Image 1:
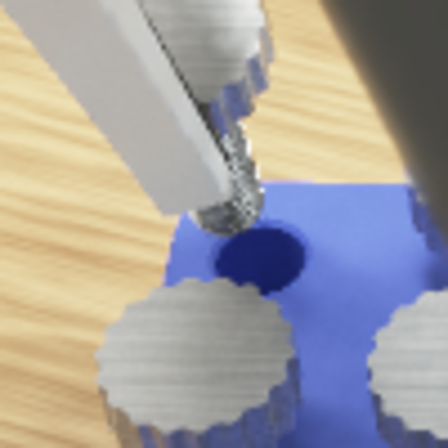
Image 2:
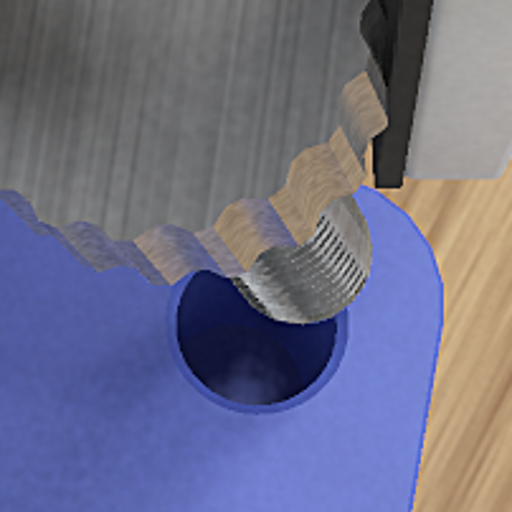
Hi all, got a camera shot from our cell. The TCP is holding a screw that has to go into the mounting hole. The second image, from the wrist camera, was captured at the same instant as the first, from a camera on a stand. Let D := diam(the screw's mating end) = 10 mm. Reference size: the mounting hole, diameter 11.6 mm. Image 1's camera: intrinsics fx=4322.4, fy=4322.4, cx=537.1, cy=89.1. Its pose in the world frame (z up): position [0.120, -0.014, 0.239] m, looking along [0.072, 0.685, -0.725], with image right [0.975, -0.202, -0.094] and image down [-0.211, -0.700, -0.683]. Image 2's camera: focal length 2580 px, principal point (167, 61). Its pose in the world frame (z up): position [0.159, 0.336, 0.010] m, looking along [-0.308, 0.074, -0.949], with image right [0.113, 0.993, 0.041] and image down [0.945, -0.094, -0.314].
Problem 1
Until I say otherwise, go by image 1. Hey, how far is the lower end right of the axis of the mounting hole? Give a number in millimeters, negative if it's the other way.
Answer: -2.6
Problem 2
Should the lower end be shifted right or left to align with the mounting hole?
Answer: Right
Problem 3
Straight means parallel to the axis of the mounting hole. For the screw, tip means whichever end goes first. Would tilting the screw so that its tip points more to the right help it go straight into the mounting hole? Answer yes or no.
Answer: no
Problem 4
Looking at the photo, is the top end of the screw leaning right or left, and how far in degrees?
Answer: Left, 3°
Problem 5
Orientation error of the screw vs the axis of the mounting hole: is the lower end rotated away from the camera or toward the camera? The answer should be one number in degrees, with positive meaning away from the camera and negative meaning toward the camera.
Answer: 15
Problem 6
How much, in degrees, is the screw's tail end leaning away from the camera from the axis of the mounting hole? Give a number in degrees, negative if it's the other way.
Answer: -15
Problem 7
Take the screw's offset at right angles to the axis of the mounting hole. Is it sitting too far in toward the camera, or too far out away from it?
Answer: Too far out away from it
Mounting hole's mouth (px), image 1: (259, 257)
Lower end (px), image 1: (227, 203)
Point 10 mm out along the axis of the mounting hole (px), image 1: (248, 205)
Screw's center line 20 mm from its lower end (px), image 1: (201, 131)
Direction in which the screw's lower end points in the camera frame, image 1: [0.10, 0.47, 0.88]
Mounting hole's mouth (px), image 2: (257, 322)
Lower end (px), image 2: (304, 256)
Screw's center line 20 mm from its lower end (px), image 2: (247, 171)
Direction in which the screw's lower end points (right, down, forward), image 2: [0.22, 0.33, 0.92]
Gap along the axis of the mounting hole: 7.8 mm
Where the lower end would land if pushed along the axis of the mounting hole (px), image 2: (294, 283)
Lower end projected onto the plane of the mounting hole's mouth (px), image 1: (236, 244)
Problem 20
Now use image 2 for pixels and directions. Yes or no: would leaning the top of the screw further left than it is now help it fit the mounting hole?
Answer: no
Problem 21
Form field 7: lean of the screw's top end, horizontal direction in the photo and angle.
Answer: Left, 15°
